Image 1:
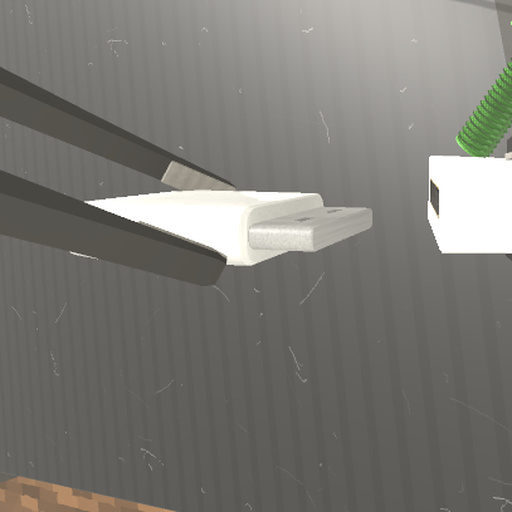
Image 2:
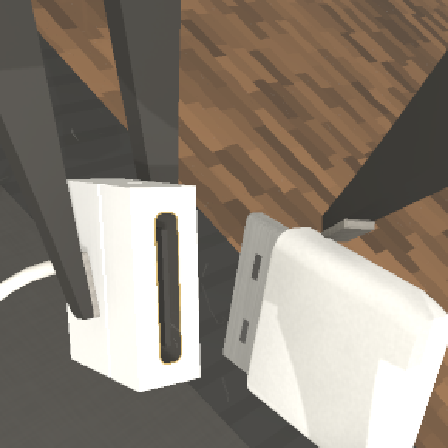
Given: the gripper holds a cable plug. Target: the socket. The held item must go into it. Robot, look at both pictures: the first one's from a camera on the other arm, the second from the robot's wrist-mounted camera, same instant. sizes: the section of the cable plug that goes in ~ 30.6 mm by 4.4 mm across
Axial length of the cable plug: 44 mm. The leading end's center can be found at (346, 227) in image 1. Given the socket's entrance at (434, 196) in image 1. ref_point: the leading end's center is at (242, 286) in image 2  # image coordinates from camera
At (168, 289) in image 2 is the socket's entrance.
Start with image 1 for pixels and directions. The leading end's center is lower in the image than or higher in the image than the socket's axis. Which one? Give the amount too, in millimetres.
6.4 mm lower
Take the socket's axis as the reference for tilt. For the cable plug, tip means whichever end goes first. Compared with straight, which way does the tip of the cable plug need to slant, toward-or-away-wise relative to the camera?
Away from the camera
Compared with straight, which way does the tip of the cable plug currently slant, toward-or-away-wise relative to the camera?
Toward the camera
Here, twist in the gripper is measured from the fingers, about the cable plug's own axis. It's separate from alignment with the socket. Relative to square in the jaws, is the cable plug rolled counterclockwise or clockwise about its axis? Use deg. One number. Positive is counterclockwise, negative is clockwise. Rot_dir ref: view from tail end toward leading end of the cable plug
13
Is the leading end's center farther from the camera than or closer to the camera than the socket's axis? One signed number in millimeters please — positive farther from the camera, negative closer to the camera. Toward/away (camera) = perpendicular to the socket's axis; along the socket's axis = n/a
-1.8
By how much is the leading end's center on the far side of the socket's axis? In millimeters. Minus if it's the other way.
-1.8
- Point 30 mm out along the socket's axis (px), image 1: (274, 192)
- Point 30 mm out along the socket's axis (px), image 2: (261, 316)
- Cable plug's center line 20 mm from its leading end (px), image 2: (310, 334)
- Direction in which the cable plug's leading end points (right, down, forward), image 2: [-0.68, -0.46, 0.57]
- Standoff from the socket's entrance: 16.5 mm
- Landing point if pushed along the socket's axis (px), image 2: (193, 274)
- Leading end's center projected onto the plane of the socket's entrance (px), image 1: (434, 228)
